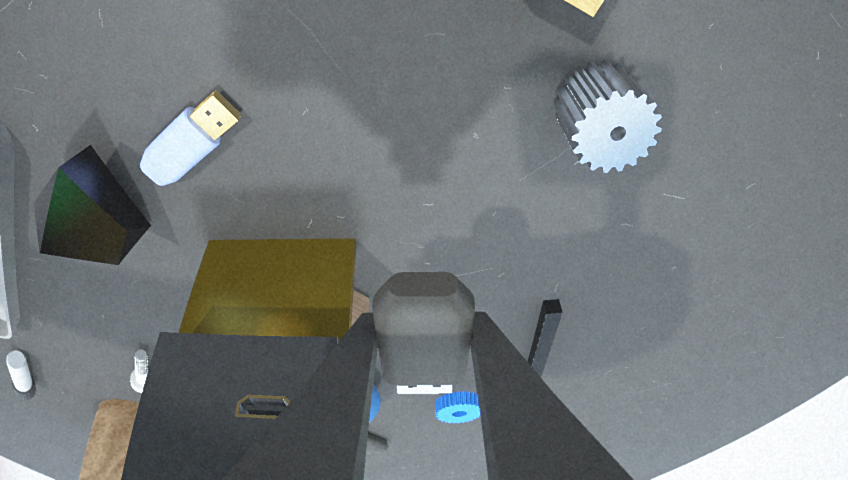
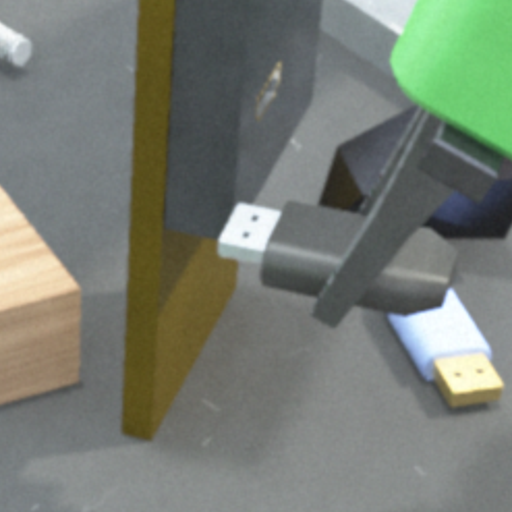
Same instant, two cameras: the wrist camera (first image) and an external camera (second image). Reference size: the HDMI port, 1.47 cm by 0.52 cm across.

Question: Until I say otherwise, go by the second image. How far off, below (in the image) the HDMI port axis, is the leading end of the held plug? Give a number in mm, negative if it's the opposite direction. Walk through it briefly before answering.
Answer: Tip at (227, 232), HDMI port at (267, 93)
Gap along the axis ≈ 5.9 mm
Pushed straight in, it lands at (197, 225)
Its miss has a component of 143.3 px toward the bottom of the picture
Scale that way ≈ 5.24 px/mm
Offset = 143.3 / 5.24 = 27.3 mm
Final answer: 27.3
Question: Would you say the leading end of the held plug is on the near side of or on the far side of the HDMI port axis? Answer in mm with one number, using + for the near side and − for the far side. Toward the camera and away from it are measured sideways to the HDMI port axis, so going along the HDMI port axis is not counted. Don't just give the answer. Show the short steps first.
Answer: The second image: tip at (227, 232), HDMI port at (267, 93)
The first image: tip at (424, 386), HDMI port at (264, 406)
Let g be the gap along the axis, d the offset away from the second image's camera, and s the offset downward in the second image
s ≈ 27.3 mm
In the second image it looks -1.9 mm out along the axis: 0.98 g + 0.21 d - 0.01 s = -1.9
In the first image it looks -16.3 mm out along the axis: 0.49 g + 0.81 d + 0.33 s = -16.3
Solving: g = 5.8 mm, d = -34.7 mm
Final answer: 34.7
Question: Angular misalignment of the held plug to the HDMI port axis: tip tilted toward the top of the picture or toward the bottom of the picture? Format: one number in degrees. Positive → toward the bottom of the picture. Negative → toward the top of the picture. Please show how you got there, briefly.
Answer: Tip at (227, 232)
30 mm back along its center line: (385, 265)
If it were straight, that would be at (383, 267)
The difference has a component of 1.9 px toward the top of the picture
At about 5.53 px/mm, that's 1.9 / 5.53 = 0.3 mm
Its rear end leans asin(0.3 / 30) = 1° that way, so its tip points toward the bottom of the picture
Final answer: 1
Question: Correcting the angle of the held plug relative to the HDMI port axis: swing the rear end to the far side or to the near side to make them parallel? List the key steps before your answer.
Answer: If it were straight, the held plug would be seen about 77° from end-on
It's seen about 80° from end-on
Its rear end leans 80 - 77 = 3° to the far side, so its tip points to the near side
Final answer: near side
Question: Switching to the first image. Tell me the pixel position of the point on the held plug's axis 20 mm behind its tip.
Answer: (424, 345)
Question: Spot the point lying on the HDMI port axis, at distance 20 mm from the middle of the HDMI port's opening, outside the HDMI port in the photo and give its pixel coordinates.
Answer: (244, 371)
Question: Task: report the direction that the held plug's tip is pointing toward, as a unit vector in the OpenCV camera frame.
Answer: [0.00, 0.71, 0.70]
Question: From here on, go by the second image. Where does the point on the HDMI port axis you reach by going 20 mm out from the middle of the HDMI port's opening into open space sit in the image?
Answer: (364, 114)
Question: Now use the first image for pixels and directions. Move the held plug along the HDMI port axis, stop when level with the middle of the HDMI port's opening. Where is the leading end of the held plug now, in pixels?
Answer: (423, 396)
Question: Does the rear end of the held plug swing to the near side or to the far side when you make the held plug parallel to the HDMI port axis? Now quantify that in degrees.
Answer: 1 degree to the near side
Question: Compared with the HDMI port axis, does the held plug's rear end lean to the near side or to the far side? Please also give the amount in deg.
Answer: 1 degree to the far side
